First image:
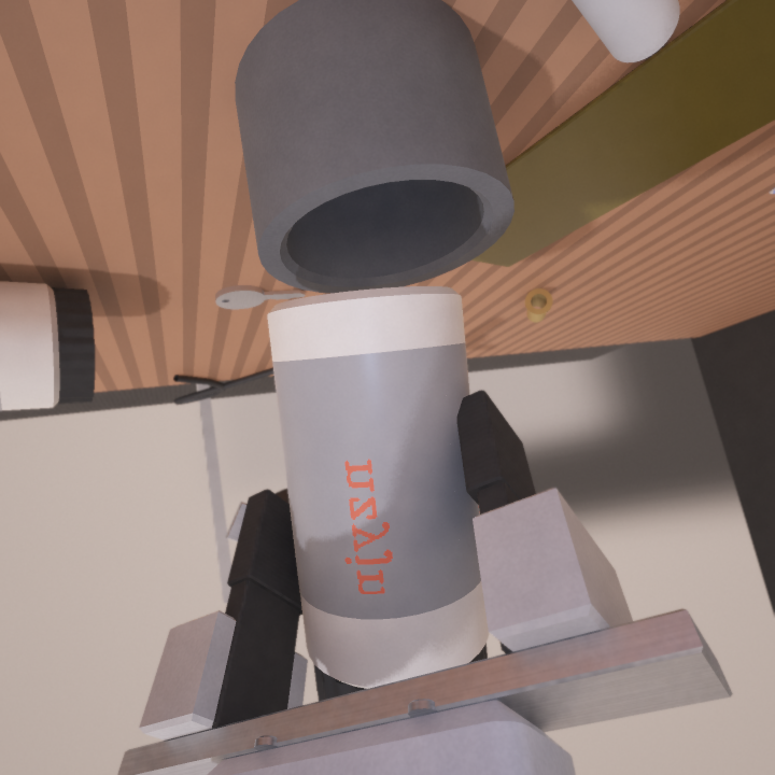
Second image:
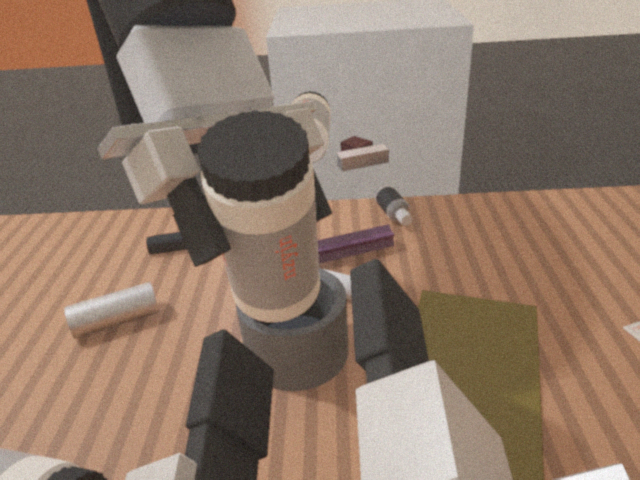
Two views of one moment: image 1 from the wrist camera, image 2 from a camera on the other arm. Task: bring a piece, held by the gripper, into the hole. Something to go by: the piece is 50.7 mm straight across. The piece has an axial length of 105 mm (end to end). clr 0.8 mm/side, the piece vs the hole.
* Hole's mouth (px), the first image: (387, 243)
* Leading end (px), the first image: (364, 299)
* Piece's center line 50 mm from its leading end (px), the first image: (383, 483)
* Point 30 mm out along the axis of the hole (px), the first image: (409, 351)
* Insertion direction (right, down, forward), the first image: [-0.18, -0.97, 0.18]
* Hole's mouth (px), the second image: (291, 297)
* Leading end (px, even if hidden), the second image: (276, 286)
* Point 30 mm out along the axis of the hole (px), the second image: (286, 256)
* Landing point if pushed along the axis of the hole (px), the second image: (278, 304)
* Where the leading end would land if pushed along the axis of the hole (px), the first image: (355, 253)
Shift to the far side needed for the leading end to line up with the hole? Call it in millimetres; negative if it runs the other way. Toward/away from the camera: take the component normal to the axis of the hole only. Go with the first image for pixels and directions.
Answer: -2.3
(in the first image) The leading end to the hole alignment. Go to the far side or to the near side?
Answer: Near side
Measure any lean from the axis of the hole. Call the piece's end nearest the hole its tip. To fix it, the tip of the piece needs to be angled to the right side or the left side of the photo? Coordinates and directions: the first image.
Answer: It needs to be angled to the left side.
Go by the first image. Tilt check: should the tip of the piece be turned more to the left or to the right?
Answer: left
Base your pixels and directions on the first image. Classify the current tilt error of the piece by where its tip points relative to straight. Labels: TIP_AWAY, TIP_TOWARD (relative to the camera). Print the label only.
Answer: TIP_TOWARD
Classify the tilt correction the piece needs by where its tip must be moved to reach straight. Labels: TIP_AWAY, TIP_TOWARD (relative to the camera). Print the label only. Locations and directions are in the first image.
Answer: TIP_AWAY
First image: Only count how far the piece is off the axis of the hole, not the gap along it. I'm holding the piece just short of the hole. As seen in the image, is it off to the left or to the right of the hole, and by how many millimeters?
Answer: To the left, 8.8 mm
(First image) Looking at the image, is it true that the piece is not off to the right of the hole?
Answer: Yes
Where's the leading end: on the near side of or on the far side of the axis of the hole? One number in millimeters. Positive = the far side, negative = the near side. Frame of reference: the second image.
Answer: -4.6
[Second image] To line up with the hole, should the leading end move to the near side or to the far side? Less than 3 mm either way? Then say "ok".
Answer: Far side
